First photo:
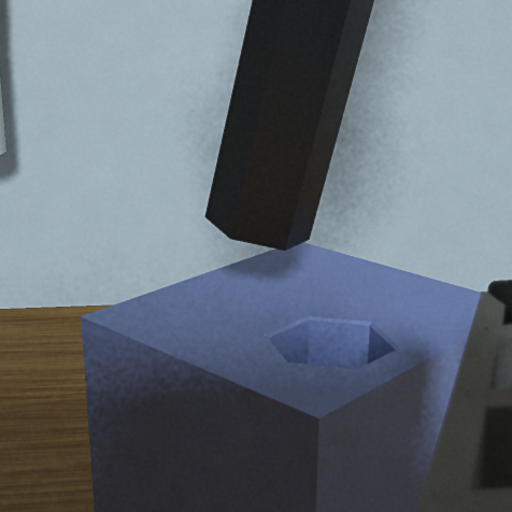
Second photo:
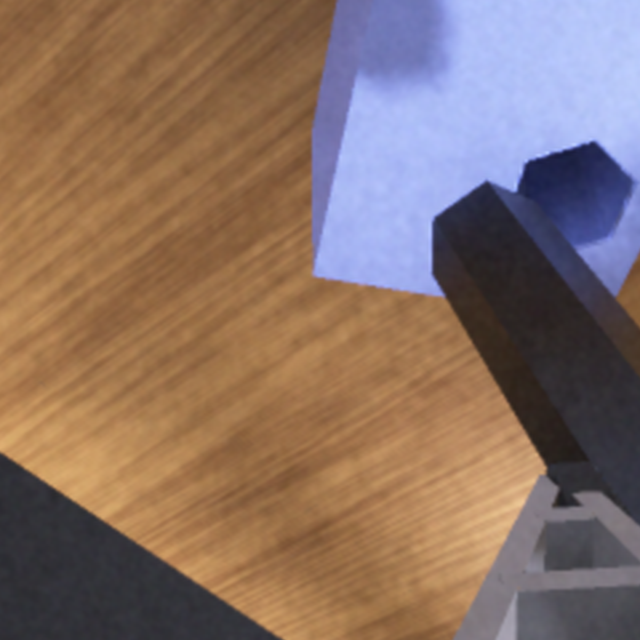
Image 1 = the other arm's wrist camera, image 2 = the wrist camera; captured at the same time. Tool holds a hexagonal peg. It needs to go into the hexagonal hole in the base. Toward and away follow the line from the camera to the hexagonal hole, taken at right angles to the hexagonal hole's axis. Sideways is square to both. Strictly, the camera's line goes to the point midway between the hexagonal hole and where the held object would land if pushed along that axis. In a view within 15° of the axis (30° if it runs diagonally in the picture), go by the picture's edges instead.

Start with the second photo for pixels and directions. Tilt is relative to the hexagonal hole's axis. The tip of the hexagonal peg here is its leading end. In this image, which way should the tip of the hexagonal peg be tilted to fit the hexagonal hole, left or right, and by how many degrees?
Right, 13 degrees
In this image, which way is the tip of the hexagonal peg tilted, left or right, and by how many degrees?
Left, 13 degrees
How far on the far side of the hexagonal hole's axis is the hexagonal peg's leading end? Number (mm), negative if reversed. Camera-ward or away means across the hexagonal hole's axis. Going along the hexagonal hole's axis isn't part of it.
-11
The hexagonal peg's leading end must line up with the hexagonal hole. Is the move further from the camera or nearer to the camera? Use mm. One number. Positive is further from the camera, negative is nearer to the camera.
11
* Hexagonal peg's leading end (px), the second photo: [482, 238]
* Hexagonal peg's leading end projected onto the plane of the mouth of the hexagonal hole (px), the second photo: [470, 182]
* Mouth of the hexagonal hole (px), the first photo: [331, 341]
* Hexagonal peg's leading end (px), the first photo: [257, 228]
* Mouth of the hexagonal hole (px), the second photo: [569, 202]
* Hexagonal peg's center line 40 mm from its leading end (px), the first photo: [306, 28]
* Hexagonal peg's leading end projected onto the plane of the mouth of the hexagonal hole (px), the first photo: [256, 313]
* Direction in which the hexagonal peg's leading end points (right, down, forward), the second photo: [-0.24, -0.67, 0.70]
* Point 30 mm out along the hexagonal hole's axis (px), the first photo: [337, 192]
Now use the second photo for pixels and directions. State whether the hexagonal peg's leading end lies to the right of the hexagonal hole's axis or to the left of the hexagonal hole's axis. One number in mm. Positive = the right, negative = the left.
-17
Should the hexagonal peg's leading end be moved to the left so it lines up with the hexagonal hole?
No
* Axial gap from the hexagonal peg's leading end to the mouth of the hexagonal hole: 19 mm
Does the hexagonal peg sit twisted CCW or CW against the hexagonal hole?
It sits twisted 14° CCW.
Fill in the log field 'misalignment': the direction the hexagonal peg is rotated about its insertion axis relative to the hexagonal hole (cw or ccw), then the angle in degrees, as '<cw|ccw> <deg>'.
ccw 14
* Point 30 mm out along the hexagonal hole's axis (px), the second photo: [600, 295]
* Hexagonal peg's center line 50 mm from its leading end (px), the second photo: [602, 408]
